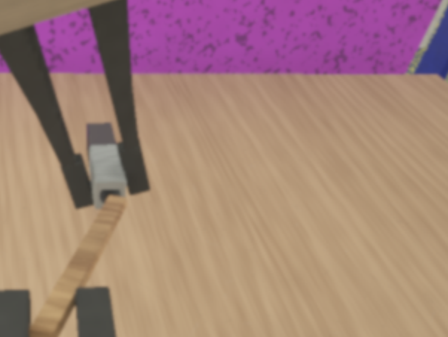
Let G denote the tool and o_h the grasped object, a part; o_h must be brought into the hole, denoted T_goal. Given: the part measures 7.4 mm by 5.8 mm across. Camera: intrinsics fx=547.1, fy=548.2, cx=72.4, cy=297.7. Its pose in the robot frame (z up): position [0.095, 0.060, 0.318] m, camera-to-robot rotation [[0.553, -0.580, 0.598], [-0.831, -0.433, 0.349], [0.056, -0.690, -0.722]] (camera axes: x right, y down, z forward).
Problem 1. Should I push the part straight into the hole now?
No. Swing the part's rear end 19° right and 6° to the far side, pivoting on its tip. Move the part 2.1 mm left and 5.6 mm to the far side. Then guide it straight in.
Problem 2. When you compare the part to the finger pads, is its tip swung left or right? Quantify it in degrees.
20° right
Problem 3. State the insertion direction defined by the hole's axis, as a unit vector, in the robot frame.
[0.81, 0.57, -0.15]
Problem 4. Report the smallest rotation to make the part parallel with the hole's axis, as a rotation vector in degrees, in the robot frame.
[3, 1, 19]
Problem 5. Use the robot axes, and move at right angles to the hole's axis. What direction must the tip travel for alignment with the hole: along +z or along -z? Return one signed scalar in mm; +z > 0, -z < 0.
-5.9
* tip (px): (117, 201)
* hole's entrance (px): (110, 195)
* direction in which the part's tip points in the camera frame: [0.30, -0.56, 0.77]
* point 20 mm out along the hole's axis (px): (115, 221)
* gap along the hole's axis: 16.3 mm
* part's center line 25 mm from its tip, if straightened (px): (125, 239)
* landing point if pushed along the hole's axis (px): (113, 181)
